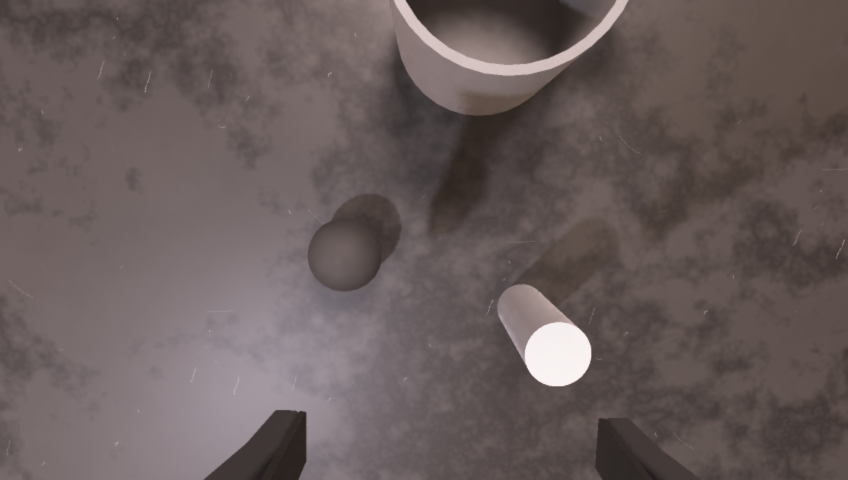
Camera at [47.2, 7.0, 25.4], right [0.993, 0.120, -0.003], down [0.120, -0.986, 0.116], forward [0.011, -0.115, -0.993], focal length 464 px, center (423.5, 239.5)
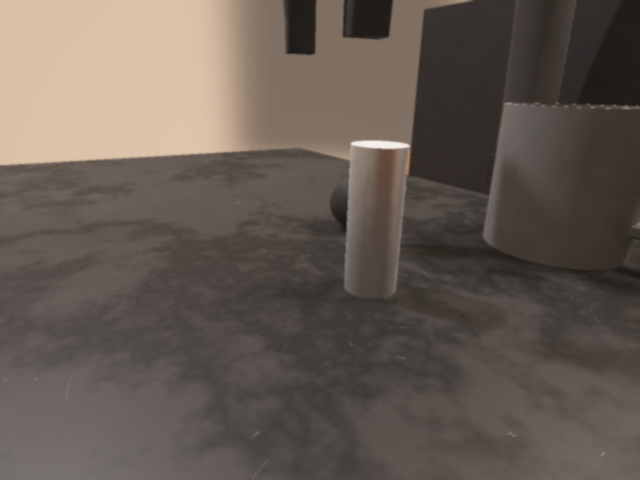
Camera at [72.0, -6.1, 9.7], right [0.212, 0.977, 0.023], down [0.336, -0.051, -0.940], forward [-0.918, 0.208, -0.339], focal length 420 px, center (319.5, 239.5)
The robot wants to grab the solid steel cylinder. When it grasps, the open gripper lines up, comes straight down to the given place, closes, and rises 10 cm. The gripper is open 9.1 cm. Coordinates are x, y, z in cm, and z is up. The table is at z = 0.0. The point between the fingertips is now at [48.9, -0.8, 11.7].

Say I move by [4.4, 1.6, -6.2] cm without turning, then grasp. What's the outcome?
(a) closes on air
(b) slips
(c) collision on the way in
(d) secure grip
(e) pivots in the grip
d

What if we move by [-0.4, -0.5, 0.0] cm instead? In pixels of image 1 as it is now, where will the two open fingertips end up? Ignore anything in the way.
[293, 450] and [581, 457]

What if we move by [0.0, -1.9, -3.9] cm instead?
[327, 428] and [552, 434]

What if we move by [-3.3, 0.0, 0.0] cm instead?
[202, 423] and [492, 430]

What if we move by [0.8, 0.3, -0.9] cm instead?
[339, 416] and [612, 422]

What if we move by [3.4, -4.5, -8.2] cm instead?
[406, 439] and [587, 444]

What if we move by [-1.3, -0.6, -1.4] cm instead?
[278, 425] and [542, 431]
